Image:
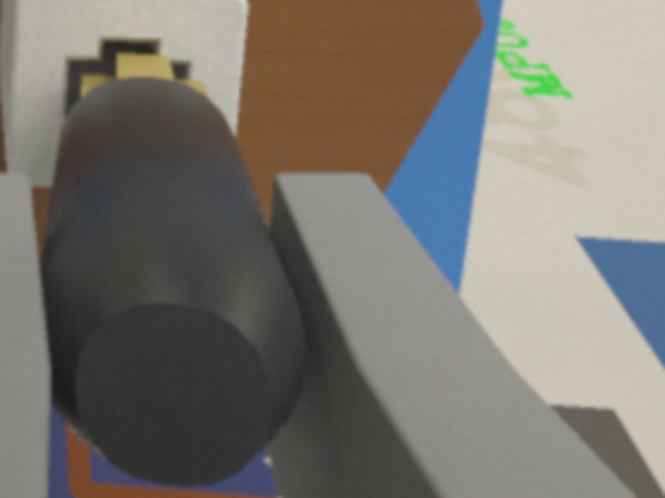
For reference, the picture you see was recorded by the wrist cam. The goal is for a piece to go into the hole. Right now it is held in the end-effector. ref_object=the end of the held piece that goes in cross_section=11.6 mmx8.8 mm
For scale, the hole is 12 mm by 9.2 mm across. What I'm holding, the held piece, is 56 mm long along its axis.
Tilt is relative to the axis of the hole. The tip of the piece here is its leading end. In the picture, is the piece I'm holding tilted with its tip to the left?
No
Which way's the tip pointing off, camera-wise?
Away from the camera.
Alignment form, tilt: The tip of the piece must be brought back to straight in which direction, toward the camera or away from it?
The tip must be brought back 19° toward the camera.
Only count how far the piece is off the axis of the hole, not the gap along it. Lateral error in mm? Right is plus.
1.0 mm
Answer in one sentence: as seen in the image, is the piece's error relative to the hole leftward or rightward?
Its error is rightward.
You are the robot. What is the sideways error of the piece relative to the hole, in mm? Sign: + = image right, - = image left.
+1.0 mm
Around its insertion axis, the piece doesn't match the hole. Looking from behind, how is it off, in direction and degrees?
Counter-clockwise by 2°
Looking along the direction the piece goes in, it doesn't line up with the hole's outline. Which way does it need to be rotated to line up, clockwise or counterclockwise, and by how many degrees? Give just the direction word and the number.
clockwise 2
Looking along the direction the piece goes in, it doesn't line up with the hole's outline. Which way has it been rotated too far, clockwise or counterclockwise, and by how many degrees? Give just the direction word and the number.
counterclockwise 2
